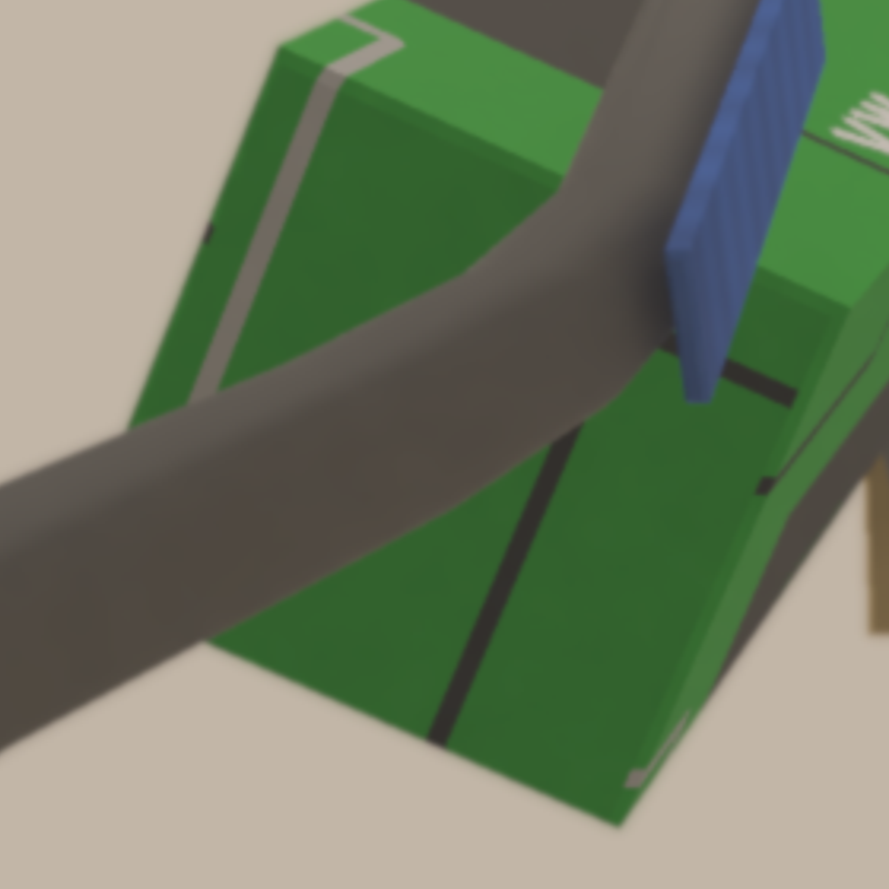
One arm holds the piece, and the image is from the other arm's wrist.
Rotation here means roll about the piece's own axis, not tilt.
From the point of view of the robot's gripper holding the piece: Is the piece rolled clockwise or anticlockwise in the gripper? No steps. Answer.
anticlockwise
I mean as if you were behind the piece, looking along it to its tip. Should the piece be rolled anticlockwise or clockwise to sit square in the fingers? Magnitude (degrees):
clockwise, 24 degrees
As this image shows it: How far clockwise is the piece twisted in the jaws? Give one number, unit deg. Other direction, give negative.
24
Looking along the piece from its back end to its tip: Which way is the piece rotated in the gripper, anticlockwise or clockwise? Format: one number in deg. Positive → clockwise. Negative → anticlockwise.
-24
